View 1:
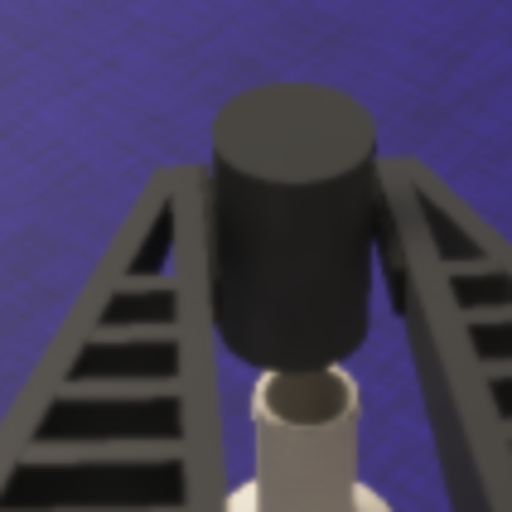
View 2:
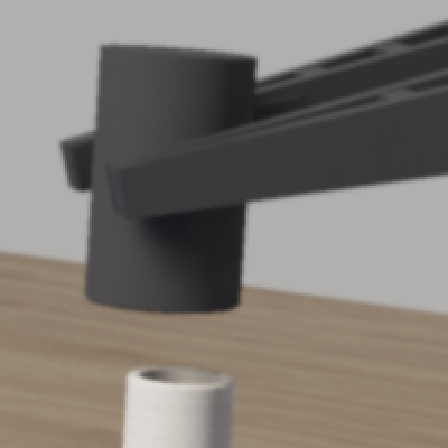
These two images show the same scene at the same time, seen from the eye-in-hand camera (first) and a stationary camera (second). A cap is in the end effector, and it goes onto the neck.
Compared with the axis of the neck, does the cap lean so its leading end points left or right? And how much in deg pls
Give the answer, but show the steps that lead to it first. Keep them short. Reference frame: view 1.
Leading end at (293, 322)
20 mm back along its center line: (293, 172)
If it were straight, that would be at (293, 172)
The difference has a component of 0.3 px left
At about 10.6 px/mm, that's 0.3 / 10.6 = 0.0 mm
Its back end leans asin(0.0 / 20) = 0° that way
Answer: 0°
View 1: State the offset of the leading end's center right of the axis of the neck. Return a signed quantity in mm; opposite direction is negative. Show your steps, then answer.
Leading end at (293, 322), neck at (306, 394)
Gap along the axis ≈ 7.8 mm
Pushed straight on, it lands at (292, 376)
Its miss has a component of 14.3 px left
Scale that way ≈ 9.78 px/mm
Offset = 14.3 / 9.78 = 1.5 mm
Answer: -1.5
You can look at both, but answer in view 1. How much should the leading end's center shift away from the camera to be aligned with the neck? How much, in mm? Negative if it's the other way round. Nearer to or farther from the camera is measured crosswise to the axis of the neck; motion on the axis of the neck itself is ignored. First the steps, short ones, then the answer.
View 1: leading end at (293, 322), neck at (306, 394)
View 2: leading end at (162, 301), neck at (182, 376)
Let g be the gap along the axis, d the offset away from view 1's camera, and s the offset to the right in view 1
s ≈ -1.5 mm
In view 1 it looks 7.4 mm out along the axis: 0.69 g + 0.72 d = 7.4
In view 2 it looks 7.4 mm out along the axis: 0.98 g - 0.03 d + 0.17 s = 7.4
Solving: g = 7.9 mm, d = 2.7 mm
Answer: -2.7
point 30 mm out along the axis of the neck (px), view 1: (309, 173)
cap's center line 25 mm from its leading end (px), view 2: (179, 52)
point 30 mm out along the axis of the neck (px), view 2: (202, 81)
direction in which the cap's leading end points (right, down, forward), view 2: [-0.09, 0.99, 0.11]
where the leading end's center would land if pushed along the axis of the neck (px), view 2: (157, 378)
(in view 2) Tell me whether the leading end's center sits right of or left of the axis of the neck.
left
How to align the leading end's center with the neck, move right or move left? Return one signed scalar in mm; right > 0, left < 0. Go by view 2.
2.4
